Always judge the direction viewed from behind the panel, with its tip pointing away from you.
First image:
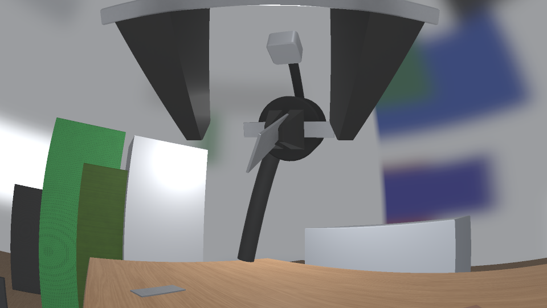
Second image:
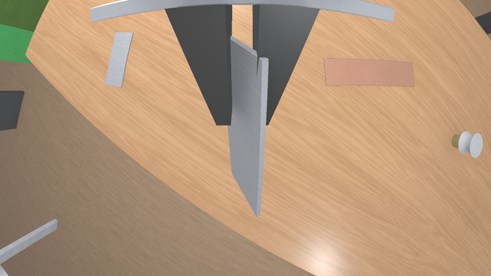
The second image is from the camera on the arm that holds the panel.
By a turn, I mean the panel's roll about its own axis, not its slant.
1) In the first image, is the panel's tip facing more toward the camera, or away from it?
Toward
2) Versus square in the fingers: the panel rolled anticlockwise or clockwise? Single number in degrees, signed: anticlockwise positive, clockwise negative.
24
